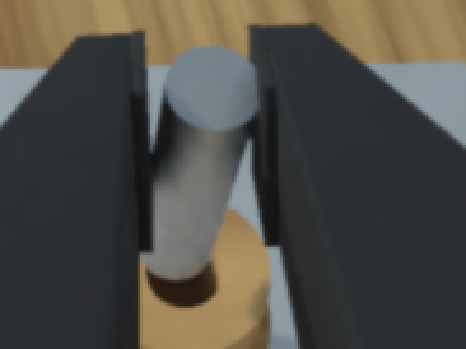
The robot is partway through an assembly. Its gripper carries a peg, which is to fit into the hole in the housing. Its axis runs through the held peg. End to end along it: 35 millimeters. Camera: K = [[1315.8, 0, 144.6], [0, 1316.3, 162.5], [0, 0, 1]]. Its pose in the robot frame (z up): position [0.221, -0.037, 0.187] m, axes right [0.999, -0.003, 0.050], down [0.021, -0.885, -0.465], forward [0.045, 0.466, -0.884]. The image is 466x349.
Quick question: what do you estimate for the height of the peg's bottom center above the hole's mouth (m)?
0.0082 m
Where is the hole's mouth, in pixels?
(183,272)
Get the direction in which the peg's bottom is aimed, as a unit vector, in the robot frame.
[-0.03, 0.01, -1.00]
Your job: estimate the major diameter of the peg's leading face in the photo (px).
77 px
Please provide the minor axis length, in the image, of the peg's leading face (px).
70 px
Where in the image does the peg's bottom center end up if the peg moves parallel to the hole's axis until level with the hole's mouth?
(169,272)
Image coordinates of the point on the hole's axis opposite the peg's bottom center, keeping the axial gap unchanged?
(189,243)
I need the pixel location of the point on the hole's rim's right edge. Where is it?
(221,279)
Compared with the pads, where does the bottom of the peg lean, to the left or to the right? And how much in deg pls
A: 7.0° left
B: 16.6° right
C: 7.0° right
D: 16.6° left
A
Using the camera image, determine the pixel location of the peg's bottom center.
(174,243)
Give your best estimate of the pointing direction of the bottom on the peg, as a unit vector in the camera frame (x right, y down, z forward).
[-0.08, 0.45, 0.89]
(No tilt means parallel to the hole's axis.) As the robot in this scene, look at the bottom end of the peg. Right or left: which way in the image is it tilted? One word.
left
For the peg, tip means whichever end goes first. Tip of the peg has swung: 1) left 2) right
1
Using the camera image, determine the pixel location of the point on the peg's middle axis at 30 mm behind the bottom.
(207,112)
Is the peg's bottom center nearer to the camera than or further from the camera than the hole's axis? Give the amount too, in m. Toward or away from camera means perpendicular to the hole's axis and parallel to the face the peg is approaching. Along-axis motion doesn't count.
nearer, 0.0004 m
